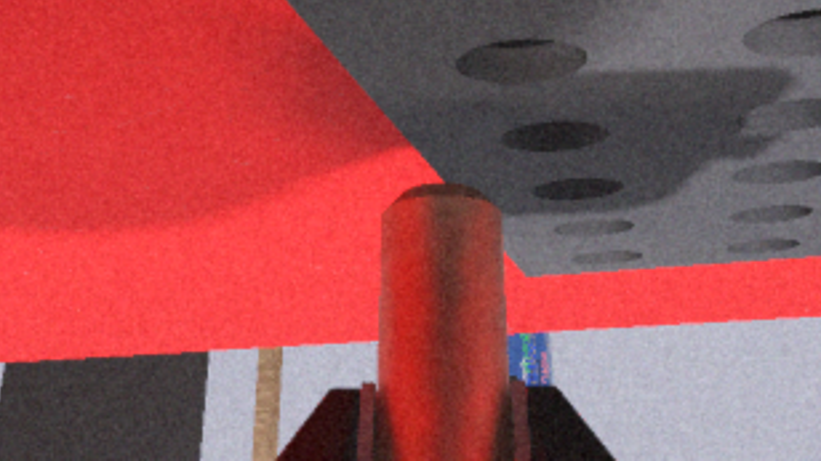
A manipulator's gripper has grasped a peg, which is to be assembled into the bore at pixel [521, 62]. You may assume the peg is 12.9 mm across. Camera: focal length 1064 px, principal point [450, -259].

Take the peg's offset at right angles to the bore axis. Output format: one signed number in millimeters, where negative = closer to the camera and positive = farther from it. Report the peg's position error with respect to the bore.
6.1
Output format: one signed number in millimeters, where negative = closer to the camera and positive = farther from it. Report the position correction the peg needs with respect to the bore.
-6.1
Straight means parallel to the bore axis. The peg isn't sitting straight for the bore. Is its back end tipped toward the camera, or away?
Toward
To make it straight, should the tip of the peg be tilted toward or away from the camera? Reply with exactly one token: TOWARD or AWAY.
TOWARD
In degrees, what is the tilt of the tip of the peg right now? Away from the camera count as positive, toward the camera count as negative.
+6°
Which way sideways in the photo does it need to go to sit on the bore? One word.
right
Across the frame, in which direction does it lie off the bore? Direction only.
left
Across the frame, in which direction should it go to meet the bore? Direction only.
right
